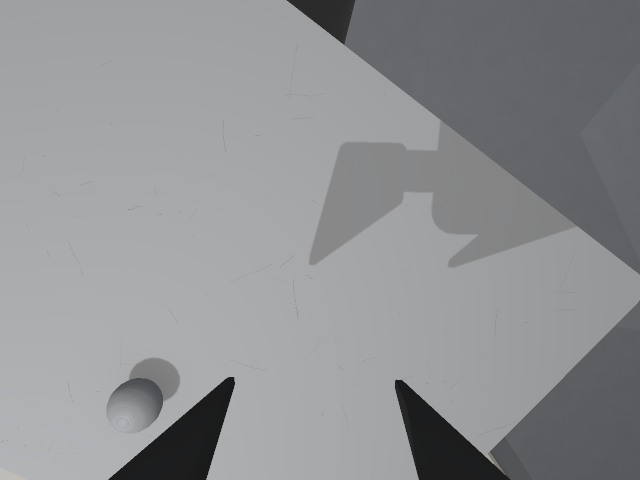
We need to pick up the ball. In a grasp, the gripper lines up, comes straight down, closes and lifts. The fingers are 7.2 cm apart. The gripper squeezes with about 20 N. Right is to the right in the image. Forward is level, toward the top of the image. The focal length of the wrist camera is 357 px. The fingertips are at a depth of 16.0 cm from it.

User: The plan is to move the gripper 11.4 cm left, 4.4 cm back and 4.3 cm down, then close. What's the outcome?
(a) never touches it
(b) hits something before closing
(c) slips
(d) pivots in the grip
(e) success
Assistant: c

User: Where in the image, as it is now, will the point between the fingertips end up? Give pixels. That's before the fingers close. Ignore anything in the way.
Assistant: (125, 399)

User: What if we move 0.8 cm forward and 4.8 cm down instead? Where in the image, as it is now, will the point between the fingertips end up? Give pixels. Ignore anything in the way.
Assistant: (315, 317)

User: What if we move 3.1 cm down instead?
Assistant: (315, 345)
